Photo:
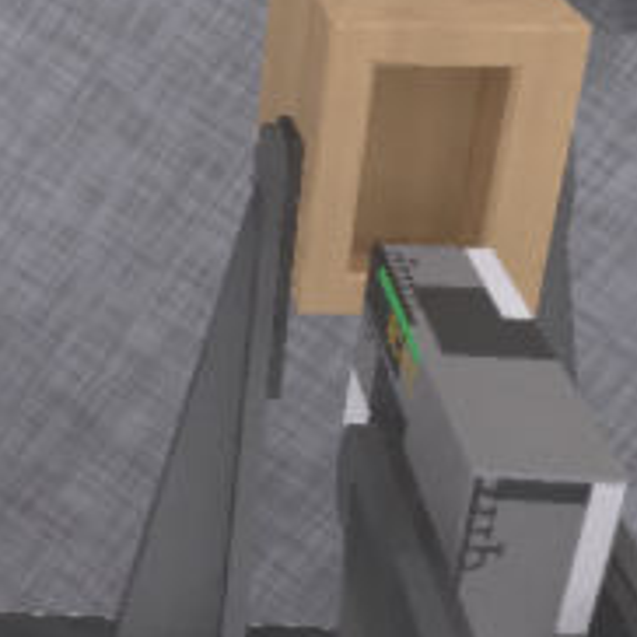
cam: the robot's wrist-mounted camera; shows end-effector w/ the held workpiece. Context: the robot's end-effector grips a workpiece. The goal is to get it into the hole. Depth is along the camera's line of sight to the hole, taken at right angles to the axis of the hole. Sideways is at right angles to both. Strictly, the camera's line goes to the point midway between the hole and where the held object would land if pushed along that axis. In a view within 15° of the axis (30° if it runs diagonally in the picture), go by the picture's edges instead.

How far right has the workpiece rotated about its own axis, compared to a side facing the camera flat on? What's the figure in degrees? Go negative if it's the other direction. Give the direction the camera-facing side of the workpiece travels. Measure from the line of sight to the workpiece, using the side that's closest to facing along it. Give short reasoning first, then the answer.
Across its leading end, its midline runs from (356, 338) to (471, 344)
Square to the camera, that would run from (359, 361) to (468, 320)
So it's rolled about 28° right
Final answer: 28
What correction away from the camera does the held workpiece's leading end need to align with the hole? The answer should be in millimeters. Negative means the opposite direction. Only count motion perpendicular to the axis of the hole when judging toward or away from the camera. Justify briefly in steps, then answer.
Leading end at (413, 341), hole at (428, 176)
Gap along the axis ≈ 13.8 mm
Pushed straight in, it lands at (388, 282)
Its miss has a component of 80.7 px farther from the camera
Scale that way ≈ 7.55 px/mm
Offset = 80.7 / 7.55 = 10.7 mm
Final answer: -10.7
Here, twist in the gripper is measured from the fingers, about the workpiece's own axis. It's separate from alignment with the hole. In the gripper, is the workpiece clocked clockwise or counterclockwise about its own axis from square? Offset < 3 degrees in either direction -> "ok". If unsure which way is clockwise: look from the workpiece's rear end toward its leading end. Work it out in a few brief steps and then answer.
Across its leading end, its midline runs from (356, 338) to (471, 344)
Square in the fingers, that would run from (356, 338) to (471, 344)
So it's rolled about 0°
Final answer: ok
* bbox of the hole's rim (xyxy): [348, 67, 514, 279]
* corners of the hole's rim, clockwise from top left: (376, 67), (514, 69), (477, 279), (348, 276)
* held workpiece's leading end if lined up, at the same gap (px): (457, 228)
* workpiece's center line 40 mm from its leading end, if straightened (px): (515, 576)
